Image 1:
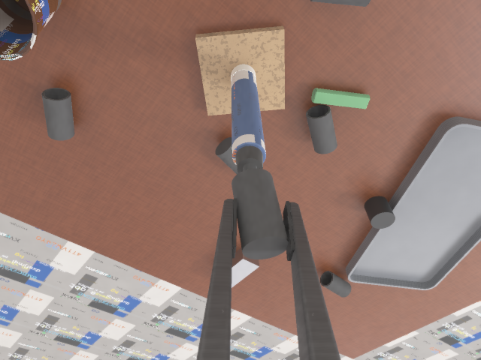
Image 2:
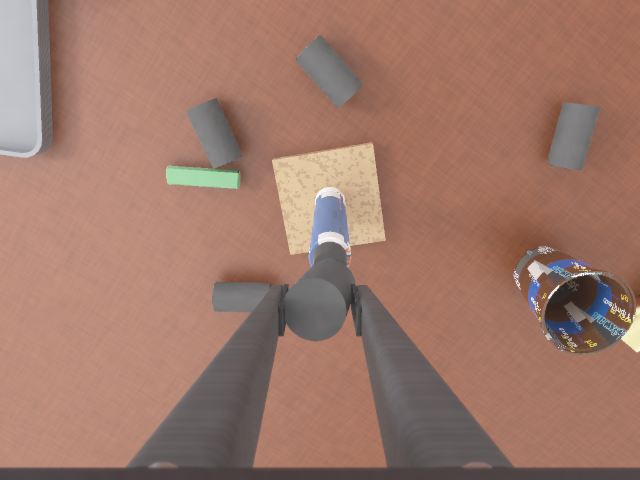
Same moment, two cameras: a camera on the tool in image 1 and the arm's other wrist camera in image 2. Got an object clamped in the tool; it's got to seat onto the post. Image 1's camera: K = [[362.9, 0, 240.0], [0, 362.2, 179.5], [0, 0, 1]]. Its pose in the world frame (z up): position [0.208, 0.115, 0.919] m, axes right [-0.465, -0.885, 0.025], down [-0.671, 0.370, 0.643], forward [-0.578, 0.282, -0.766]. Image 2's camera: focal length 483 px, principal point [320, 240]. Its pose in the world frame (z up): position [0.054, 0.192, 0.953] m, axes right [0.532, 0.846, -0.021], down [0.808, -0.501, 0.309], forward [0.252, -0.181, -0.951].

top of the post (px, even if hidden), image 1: [250, 176]
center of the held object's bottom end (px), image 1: [251, 181]
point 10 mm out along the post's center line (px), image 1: [251, 191]
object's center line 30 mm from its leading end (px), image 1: [263, 240]
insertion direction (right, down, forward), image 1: [-0.02, -0.64, 0.77]
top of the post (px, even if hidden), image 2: [329, 272]
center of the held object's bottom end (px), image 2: [329, 285]
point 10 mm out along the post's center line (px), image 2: [329, 283]
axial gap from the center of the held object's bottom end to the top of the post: 6.1 mm
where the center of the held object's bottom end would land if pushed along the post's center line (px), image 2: [329, 278]
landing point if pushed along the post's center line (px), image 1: [251, 172]
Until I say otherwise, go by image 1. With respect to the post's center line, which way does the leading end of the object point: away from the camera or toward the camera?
toward
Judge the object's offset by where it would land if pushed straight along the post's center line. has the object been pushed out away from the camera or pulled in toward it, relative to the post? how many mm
pulled in toward the camera, 2.4 mm
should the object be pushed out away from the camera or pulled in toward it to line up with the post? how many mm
pushed out away from the camera, 2.4 mm
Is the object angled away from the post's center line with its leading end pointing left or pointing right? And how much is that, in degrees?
left, 6 degrees
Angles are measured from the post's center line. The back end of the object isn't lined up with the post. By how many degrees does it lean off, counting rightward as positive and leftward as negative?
+6°
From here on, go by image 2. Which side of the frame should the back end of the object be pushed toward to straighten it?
Right
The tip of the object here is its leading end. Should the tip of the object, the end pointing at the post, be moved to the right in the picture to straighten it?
No
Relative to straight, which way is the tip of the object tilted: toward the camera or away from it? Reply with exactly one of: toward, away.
away
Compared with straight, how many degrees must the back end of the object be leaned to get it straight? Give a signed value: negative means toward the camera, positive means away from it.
+11°
